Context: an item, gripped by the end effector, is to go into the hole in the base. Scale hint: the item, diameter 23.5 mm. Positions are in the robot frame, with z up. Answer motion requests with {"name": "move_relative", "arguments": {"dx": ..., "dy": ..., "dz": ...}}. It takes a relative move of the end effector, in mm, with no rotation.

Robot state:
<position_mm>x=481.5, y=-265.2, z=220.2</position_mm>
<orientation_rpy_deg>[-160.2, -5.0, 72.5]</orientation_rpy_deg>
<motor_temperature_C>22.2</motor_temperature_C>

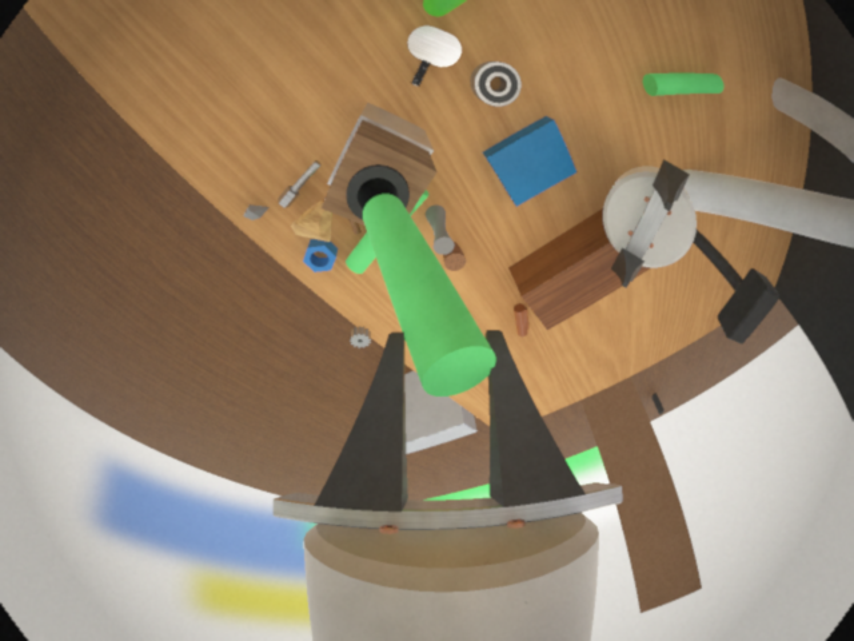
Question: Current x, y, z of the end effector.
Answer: x=481.5, y=-265.2, z=220.2
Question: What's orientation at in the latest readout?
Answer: [-160.2, -5.0, 72.5]
